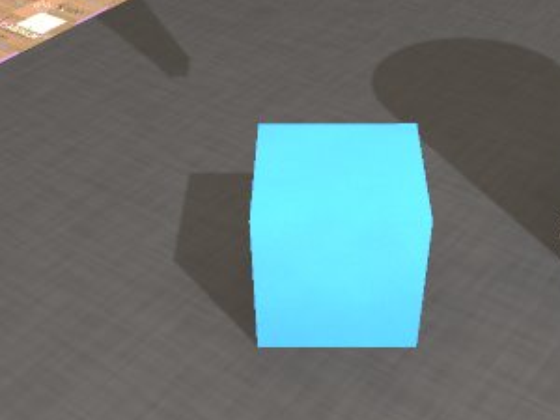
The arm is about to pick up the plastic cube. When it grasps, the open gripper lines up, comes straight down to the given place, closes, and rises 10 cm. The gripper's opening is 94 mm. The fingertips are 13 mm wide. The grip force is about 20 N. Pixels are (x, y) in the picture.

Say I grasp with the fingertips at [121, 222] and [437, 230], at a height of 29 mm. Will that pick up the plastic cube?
Yes
